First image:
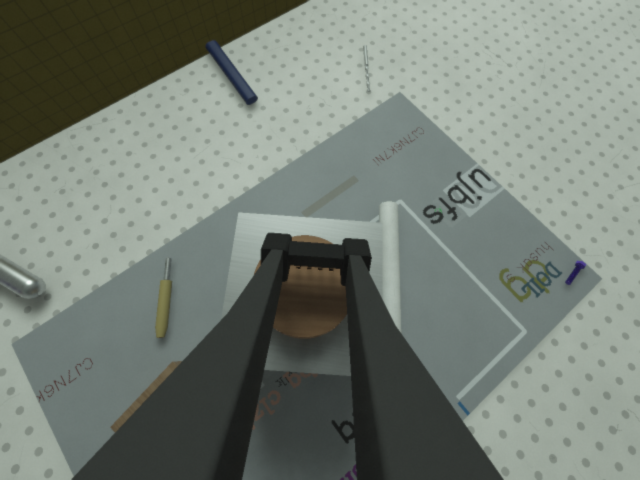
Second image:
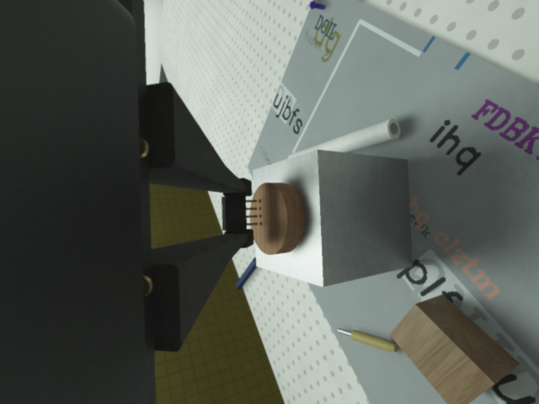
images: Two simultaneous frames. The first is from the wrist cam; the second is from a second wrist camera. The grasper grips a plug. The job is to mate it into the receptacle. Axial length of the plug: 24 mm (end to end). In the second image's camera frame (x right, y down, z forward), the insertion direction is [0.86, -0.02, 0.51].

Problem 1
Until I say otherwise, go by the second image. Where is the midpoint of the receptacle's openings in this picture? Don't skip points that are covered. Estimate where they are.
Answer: (260, 212)

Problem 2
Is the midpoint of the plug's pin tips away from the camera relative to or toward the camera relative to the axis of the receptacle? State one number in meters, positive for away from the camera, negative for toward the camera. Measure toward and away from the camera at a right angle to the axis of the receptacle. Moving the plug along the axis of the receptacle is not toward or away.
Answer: -0.0002

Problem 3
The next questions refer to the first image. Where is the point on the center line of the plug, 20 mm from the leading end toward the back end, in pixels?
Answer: (316, 252)

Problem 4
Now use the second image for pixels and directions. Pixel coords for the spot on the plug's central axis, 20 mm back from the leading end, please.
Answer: (229, 213)

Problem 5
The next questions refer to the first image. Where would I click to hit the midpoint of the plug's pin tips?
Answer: (315, 266)

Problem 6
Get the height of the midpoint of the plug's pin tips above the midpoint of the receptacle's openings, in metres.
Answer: 0.0028 m

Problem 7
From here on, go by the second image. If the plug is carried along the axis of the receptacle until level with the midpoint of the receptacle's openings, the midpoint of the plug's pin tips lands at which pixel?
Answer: (260, 212)

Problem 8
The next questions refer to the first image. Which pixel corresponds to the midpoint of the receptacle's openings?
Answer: (314, 267)

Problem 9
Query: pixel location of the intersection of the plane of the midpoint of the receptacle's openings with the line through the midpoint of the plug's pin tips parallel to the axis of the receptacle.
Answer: (314, 268)

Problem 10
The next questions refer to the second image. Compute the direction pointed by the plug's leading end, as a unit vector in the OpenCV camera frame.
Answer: [0.86, -0.02, 0.51]

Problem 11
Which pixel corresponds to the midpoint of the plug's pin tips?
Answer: (256, 212)
